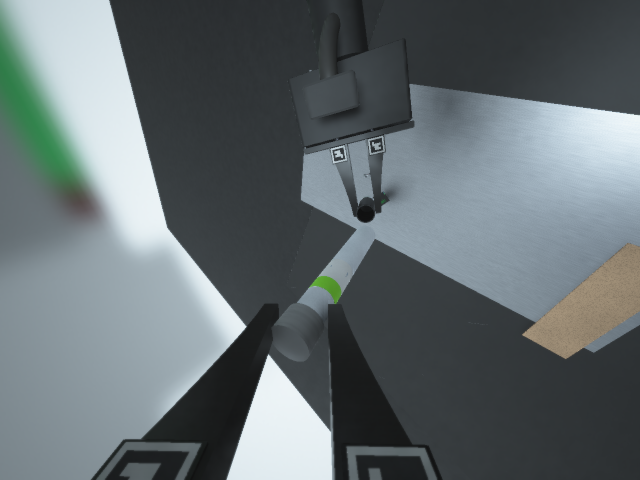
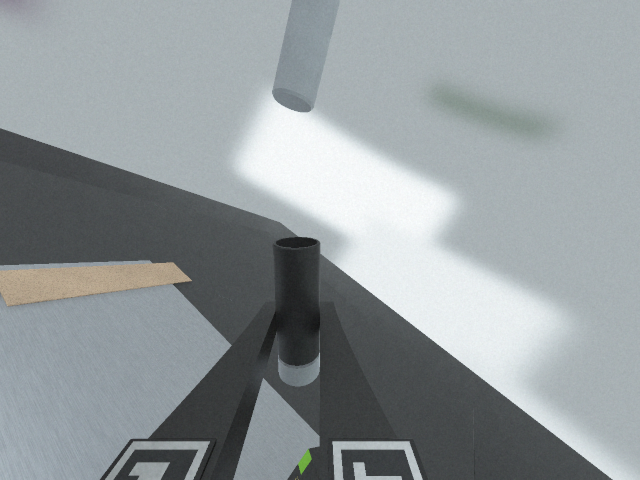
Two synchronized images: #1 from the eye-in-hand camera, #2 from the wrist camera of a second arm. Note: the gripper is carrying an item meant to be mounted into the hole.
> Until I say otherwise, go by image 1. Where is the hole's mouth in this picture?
(365, 213)
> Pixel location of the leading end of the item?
(365, 234)
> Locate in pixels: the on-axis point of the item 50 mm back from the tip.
(343, 266)
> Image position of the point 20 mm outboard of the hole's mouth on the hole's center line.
(364, 218)
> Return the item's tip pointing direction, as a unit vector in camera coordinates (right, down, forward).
[0.44, -0.42, 0.80]
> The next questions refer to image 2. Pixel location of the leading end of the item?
(292, 103)
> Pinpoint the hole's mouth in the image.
(296, 242)
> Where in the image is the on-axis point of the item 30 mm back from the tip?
(313, 14)
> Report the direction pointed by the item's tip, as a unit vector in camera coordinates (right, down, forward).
[-0.26, 0.95, 0.15]
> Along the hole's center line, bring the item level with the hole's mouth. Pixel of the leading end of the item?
(295, 238)
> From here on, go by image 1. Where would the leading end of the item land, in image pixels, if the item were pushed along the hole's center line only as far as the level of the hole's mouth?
(367, 219)
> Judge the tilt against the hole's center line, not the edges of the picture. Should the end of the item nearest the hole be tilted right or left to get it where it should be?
left
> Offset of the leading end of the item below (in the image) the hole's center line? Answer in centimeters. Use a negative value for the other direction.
0.6
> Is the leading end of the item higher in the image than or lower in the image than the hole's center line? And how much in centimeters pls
lower, 0.6 cm
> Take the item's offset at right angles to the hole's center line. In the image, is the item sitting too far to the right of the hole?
Yes
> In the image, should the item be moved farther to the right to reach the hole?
No
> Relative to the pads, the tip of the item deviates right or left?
right
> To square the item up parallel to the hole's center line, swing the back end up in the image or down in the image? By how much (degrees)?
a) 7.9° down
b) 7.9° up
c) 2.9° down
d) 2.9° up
b
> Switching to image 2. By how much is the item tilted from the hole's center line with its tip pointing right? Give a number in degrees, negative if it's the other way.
-15.3
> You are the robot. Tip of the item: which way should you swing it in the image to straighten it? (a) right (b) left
a
